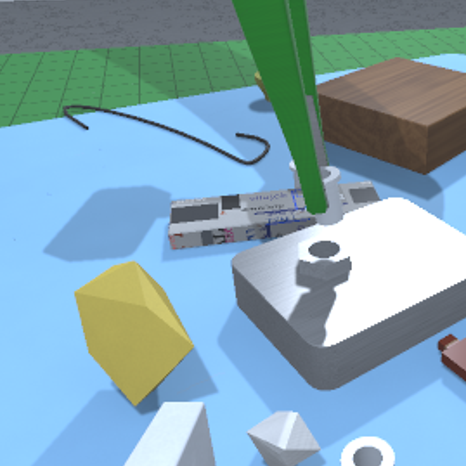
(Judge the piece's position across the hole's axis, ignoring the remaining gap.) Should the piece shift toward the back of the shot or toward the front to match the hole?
Toward the front
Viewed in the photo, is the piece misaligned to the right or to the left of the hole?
Right
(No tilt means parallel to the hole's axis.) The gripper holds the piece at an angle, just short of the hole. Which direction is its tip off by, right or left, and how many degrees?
Right, 9 degrees
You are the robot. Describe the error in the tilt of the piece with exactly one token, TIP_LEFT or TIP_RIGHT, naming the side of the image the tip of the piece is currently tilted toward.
TIP_RIGHT
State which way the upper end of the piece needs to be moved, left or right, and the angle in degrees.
Right, 9 degrees
